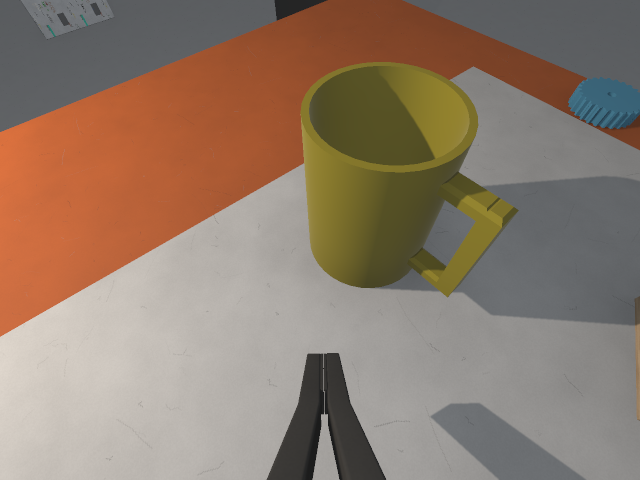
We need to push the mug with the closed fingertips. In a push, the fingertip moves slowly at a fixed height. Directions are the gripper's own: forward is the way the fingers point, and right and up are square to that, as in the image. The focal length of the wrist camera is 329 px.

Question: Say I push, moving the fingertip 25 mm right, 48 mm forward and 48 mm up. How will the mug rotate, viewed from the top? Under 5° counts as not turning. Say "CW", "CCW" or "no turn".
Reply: no turn
